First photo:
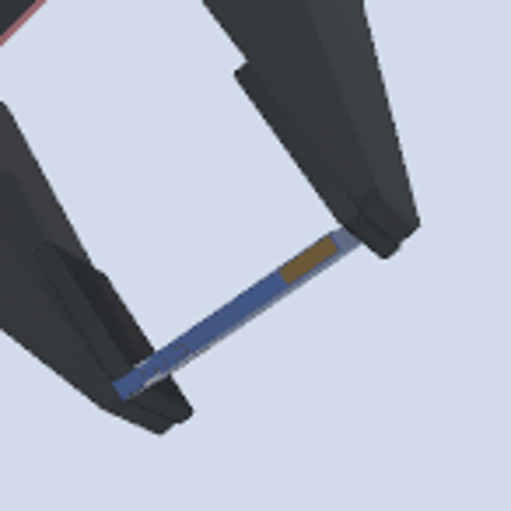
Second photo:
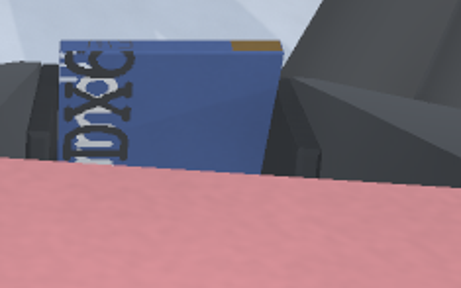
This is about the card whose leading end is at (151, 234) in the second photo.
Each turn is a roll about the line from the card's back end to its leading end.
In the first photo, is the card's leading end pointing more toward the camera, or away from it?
Toward
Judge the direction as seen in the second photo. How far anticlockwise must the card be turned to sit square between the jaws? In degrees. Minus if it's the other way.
-5
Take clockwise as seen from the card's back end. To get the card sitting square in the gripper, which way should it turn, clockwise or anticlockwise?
Clockwise
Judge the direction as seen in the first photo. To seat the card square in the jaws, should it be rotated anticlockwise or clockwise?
Anticlockwise
